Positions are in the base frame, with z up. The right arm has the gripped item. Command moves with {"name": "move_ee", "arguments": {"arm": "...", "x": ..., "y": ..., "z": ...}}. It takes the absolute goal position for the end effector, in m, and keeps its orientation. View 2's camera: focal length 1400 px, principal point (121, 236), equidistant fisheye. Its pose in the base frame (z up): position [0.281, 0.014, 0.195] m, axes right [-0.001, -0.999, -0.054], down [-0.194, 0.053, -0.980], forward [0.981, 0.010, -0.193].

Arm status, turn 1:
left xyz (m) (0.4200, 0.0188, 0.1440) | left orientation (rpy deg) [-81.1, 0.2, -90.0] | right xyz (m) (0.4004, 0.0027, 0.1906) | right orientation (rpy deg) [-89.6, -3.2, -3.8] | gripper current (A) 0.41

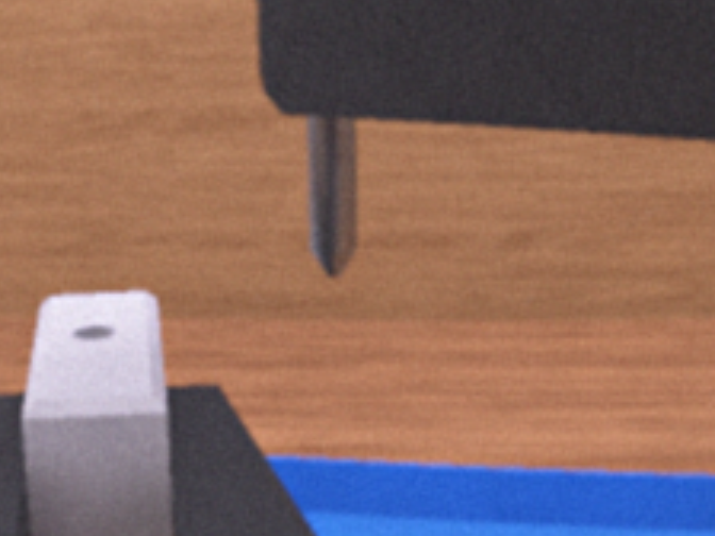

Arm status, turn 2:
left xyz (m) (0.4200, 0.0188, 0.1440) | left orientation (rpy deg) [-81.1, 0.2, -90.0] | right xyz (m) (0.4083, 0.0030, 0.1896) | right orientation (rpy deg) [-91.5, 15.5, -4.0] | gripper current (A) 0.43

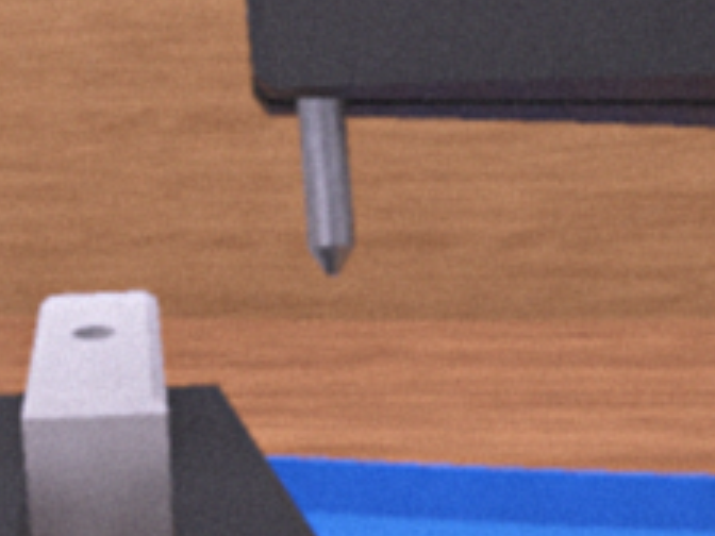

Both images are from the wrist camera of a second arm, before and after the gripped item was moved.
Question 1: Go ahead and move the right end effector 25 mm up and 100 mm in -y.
{"name": "move_ee", "arguments": {"arm": "right", "x": 0.4083, "y": -0.0970, "z": 0.2146}}
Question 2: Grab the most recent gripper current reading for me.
0.43 A
